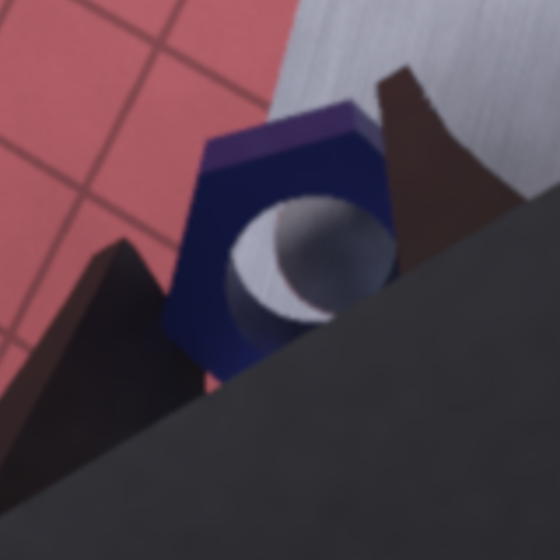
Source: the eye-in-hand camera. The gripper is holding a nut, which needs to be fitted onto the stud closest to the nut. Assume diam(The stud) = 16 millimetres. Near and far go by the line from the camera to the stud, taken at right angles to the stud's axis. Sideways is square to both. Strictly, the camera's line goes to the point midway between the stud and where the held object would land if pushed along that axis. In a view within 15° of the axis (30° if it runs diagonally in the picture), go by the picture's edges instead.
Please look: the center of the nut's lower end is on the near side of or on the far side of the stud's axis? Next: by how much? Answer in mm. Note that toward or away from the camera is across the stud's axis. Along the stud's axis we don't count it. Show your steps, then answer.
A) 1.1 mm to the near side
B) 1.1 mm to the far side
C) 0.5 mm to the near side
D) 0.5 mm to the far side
Leading end at [314, 240], stud at [343, 243]
Gap along the axis ≈ 6.2 mm
Pushed straight on, it lands at [329, 235]
Its miss has a component of 10.7 px to the far side
Scale that way ≈ 9.46 px/mm
Offset = 10.7 / 9.46 = 1.1 mm
Final answer: B

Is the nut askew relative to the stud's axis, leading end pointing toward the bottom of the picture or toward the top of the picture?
Up

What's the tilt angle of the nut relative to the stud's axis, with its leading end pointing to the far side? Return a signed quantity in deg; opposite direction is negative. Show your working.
Leading end at [314, 240]
10 mm back along its center line: [315, 272]
If it were straight, that would be at [286, 249]
The difference has a component of 19.2 px to the near side
At about 10.35 px/mm, that's 19.2 / 10.35 = 1.9 mm
Its back end leans asin(1.9 / 10) = 11° that way, so its leading end points to the far side
Final answer: 11

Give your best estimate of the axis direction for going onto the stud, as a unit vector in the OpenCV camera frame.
[0.27, 0.08, 0.96]

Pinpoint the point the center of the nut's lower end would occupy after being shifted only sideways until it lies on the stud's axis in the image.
[328, 248]

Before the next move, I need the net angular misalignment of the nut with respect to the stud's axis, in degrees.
20
